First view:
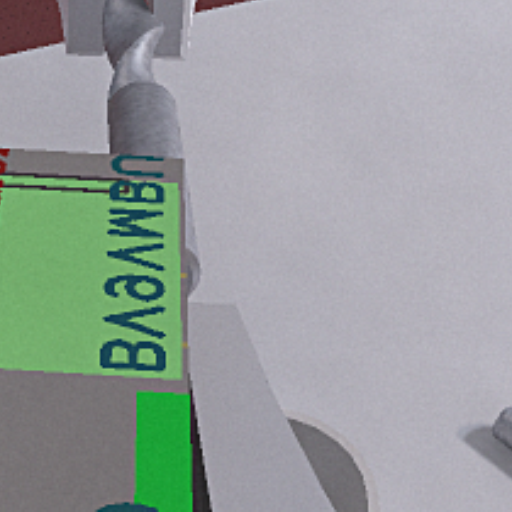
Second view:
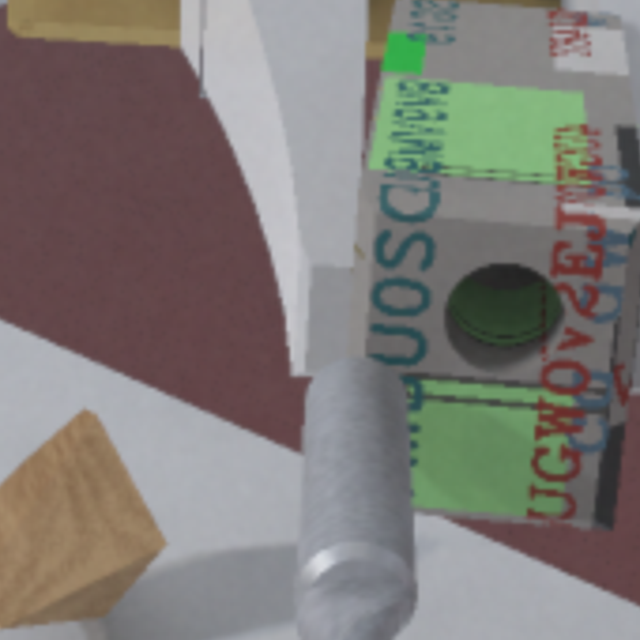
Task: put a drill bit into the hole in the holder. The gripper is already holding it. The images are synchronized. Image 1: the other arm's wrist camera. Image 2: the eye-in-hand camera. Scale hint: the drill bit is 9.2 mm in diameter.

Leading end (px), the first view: (159,279)
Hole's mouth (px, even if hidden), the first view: (44,229)
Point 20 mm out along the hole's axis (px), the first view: (56,128)
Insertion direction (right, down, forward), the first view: [-0.05, 0.41, -0.91]
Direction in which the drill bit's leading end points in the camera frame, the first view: [0.02, 0.42, -0.91]
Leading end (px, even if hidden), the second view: (356,399)
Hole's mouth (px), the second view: (504,319)
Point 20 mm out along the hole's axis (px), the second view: (502,418)
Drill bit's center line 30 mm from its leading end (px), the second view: (356,567)
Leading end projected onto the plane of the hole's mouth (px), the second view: (358,385)
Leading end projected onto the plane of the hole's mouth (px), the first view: (159,295)
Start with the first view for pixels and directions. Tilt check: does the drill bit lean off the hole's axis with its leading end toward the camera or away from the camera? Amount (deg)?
Away, 1 deg
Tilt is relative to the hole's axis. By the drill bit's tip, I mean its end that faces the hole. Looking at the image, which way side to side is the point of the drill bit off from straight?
Right
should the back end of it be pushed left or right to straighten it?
right
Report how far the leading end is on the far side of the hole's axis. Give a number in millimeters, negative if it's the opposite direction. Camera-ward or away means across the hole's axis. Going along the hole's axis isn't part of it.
7.6
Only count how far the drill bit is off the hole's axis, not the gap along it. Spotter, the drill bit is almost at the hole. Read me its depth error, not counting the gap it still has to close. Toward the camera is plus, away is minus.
-7.6 mm
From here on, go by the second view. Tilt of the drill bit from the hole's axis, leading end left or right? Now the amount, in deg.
Left, 4 deg
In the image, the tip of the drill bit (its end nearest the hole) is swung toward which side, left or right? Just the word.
left
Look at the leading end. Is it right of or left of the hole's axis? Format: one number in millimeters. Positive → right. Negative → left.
-12.6
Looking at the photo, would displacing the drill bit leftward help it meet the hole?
No
